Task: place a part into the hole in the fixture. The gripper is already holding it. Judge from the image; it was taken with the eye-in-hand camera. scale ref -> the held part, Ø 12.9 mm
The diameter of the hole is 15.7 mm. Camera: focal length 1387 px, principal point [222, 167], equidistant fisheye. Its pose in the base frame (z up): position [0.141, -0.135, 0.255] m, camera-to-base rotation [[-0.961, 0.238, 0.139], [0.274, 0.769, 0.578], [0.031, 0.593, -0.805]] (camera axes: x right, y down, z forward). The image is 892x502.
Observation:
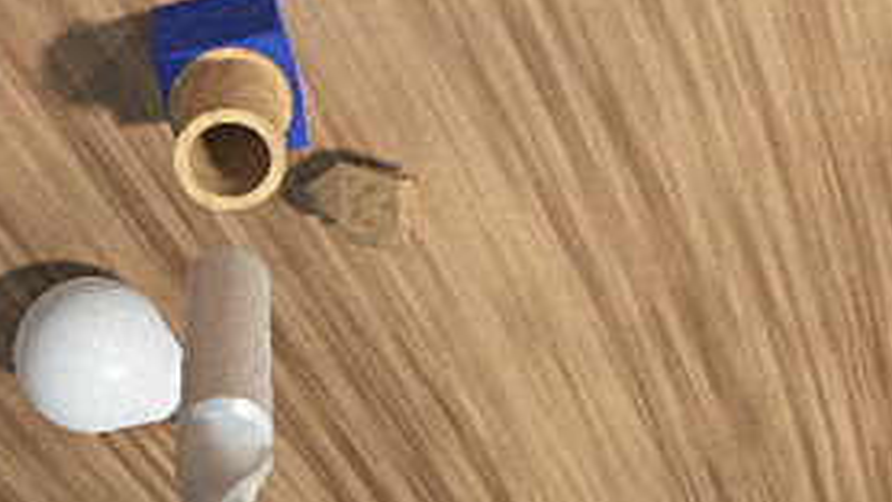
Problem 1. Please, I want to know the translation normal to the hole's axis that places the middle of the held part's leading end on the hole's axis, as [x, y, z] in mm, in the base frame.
[-0.1, -0.3, -0.1]
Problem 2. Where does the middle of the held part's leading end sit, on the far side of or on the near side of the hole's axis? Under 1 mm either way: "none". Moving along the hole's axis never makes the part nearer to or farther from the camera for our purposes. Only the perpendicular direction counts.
none
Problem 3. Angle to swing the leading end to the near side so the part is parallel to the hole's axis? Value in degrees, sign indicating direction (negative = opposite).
0
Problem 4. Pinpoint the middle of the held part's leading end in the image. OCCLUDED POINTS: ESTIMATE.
[227, 277]
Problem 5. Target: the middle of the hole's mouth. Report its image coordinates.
[229, 160]
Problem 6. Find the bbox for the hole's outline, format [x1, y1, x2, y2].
[187, 121, 271, 197]
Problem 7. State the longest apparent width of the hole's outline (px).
85 px
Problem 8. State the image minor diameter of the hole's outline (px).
76 px
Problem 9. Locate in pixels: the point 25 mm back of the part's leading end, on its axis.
[225, 367]
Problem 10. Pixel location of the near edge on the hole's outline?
[230, 121]
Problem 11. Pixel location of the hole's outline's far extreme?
[228, 197]
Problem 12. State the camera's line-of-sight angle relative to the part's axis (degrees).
31°
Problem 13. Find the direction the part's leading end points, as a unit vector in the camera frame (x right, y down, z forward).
[0.01, -0.45, 0.89]
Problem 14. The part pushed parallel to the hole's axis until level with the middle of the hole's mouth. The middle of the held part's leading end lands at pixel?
[229, 162]
